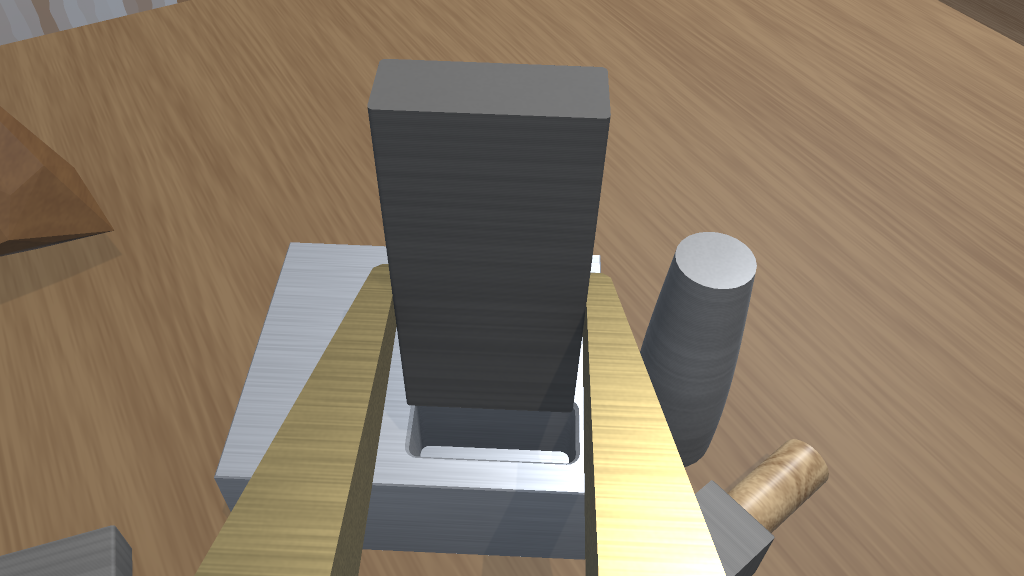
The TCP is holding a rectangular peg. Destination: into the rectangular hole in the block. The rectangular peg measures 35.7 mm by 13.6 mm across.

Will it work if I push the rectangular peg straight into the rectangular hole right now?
Yes. It's lined up and straight, so push it straight in.

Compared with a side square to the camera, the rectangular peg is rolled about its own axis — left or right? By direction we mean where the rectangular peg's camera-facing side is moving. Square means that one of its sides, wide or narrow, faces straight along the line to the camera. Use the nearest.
Left
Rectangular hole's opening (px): (493,427)
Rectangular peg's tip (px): (491,383)
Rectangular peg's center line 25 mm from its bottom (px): (491,307)
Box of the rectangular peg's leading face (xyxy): [406, 355, 573, 412]
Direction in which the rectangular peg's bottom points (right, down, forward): [-0.02, 0.68, 0.73]
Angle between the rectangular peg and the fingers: 90°
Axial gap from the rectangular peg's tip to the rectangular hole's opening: 16.5 mm
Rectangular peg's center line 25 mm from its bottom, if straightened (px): (491,307)
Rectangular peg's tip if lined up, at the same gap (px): (493,385)
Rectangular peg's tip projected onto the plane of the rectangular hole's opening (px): (491,425)
